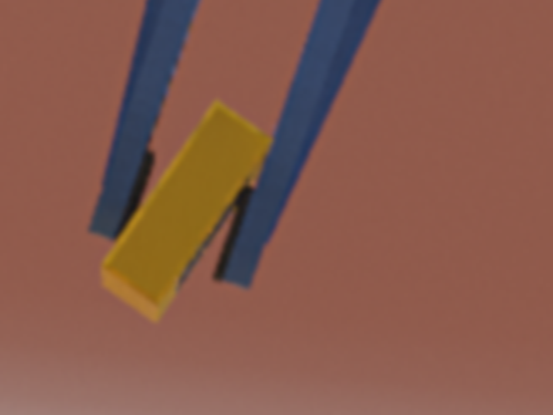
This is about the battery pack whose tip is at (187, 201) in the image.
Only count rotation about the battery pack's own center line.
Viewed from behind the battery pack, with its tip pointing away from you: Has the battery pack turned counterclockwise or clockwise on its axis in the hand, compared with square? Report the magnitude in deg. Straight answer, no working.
Counterclockwise, 15°
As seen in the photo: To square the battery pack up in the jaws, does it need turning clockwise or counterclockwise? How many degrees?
Counterclockwise, 15°
